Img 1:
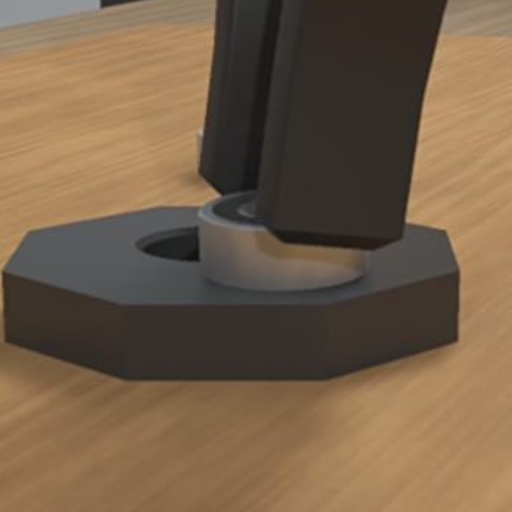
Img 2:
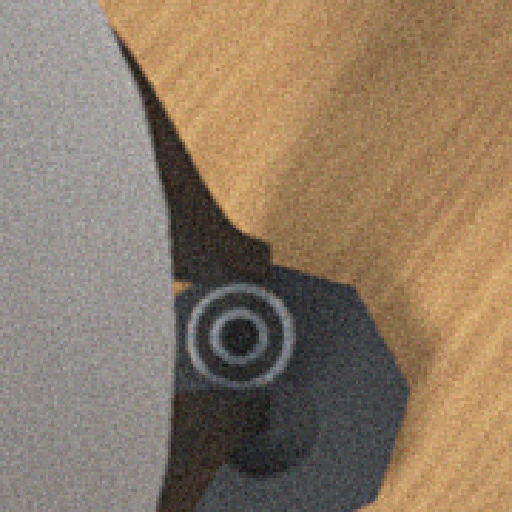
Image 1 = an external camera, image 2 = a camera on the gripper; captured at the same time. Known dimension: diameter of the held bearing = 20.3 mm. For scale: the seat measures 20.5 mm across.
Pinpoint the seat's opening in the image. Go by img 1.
[221, 243]
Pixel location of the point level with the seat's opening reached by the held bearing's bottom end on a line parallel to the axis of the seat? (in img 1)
[284, 271]
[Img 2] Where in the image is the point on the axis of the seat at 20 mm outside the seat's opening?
[245, 437]
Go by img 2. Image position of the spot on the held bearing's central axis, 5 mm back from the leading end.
[240, 337]
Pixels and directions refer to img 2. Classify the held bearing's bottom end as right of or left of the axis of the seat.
left
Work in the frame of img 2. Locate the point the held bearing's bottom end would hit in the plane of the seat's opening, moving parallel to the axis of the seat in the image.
[245, 337]
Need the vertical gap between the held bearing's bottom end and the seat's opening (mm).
0.6 mm
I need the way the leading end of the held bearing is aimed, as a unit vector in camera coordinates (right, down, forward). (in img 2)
[0.11, 0.03, 0.99]
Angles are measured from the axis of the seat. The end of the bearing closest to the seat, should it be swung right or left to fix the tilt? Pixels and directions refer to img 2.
It should be swung right.
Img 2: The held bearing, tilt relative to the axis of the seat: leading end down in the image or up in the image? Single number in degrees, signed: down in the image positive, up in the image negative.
2
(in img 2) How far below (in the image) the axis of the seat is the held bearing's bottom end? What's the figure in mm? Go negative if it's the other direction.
-17.4
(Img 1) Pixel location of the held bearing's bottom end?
[284, 266]
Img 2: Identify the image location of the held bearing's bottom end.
[244, 337]
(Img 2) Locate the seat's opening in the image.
[263, 425]
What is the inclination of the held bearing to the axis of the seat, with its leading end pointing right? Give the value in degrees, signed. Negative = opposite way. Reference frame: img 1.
1
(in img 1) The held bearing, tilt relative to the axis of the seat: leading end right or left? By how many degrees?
right, 1 degree
